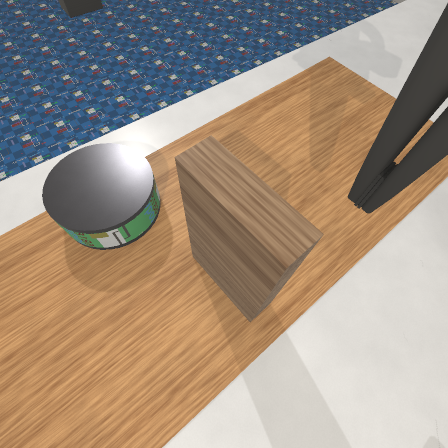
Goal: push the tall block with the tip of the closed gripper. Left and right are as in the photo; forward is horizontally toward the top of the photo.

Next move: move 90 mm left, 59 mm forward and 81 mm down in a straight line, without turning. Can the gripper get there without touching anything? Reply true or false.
true
